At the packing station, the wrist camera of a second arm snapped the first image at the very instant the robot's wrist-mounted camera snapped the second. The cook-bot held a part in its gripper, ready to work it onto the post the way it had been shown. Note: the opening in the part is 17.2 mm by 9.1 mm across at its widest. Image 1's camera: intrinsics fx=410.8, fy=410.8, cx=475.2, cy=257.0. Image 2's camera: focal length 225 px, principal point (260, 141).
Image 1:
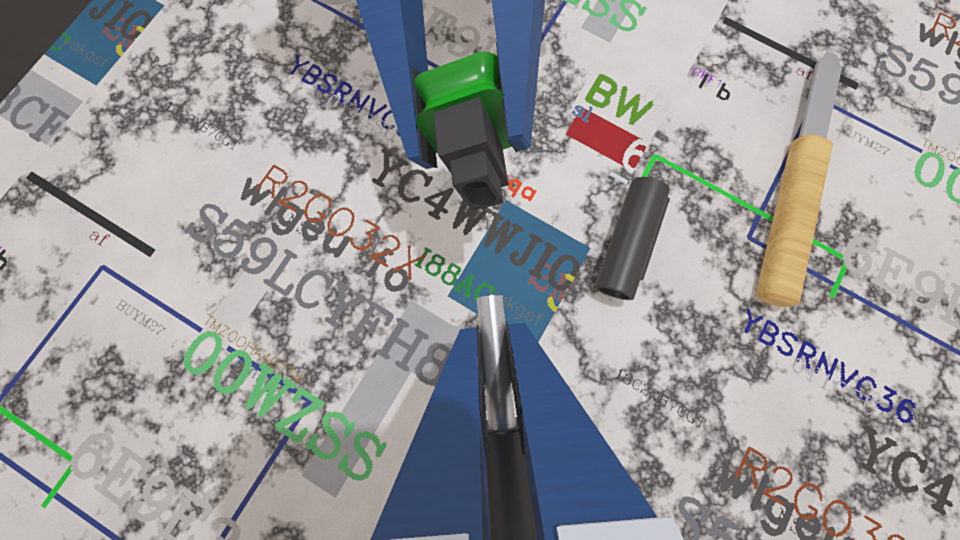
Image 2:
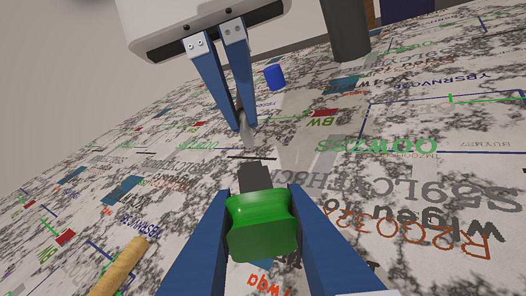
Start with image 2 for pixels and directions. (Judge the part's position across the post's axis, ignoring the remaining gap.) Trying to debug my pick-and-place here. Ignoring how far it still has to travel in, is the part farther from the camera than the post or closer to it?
Farther

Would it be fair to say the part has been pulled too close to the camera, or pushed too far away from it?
pushed

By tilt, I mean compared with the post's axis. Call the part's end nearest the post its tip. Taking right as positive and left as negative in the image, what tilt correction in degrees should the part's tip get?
5°

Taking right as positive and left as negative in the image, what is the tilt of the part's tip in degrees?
-5°

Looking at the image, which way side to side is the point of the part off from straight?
Left

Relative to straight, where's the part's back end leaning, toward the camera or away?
It's leaning away from the camera.

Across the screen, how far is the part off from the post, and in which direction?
1.0 mm to the right

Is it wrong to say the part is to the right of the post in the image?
No

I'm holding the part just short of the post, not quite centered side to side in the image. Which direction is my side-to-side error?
Rightward.

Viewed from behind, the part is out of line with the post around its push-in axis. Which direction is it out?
Clockwise
